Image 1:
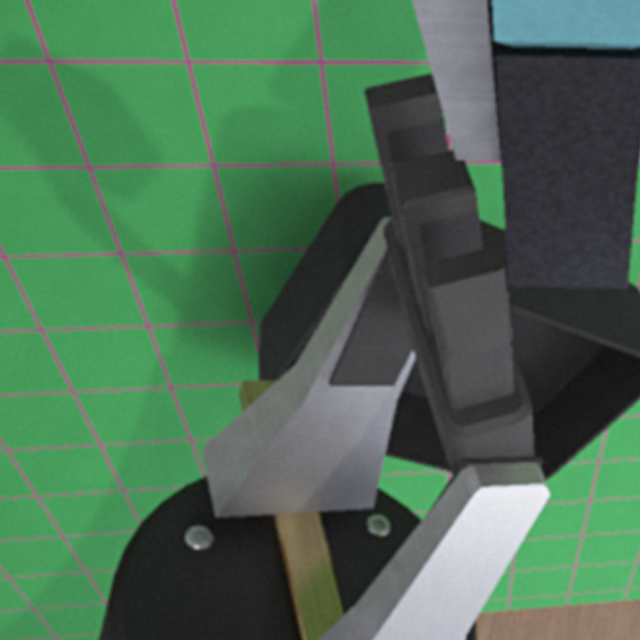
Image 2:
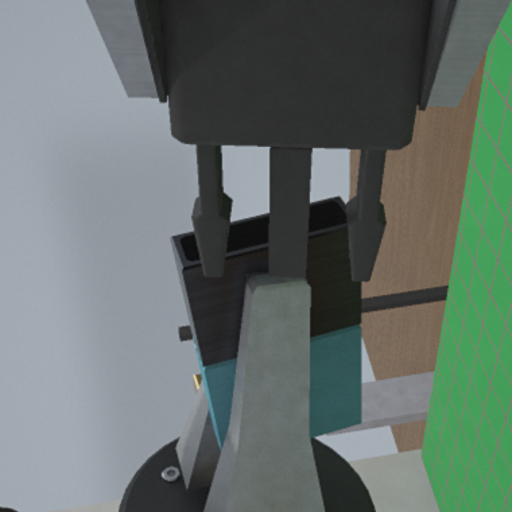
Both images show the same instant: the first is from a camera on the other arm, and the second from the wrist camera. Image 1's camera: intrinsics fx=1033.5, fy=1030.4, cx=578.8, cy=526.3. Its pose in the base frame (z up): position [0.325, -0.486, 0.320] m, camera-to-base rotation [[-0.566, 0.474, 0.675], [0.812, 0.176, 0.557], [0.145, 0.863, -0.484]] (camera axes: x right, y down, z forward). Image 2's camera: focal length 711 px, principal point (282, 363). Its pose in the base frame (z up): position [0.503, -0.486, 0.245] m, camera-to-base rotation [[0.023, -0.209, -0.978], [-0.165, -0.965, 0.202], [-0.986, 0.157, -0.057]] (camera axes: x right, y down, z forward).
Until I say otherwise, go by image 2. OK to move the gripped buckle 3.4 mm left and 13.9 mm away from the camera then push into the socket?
No. Swing the gripped buckle's back end 6° left, pivoting on its leading end. Turn it 19° counterclockwise, as seen from its back end. Then make that move, and push it straight in.

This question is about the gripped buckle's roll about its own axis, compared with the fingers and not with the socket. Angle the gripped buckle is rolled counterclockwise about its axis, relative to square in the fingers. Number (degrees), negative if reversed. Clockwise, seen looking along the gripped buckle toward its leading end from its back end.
0

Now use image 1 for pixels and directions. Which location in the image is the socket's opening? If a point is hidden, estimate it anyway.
(570, 165)

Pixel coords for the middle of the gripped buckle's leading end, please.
(431, 174)

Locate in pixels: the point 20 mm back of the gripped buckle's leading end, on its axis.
(450, 292)

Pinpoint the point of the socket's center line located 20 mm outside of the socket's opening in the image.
(568, 299)

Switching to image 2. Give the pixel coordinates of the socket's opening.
(264, 229)

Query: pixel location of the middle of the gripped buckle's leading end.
(287, 265)

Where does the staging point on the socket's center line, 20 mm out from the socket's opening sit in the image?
(252, 128)

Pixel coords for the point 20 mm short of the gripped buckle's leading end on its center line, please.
(290, 156)

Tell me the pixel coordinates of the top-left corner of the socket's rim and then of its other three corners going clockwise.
(178, 237), (335, 199), (351, 222), (187, 262)

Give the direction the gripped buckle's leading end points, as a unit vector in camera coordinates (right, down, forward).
[-0.02, 0.74, 0.68]

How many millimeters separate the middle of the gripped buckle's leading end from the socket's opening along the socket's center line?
1.7 mm

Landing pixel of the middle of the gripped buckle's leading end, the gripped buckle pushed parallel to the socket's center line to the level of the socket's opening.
(288, 273)

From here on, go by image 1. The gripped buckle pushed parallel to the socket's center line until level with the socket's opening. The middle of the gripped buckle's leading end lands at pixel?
(429, 161)
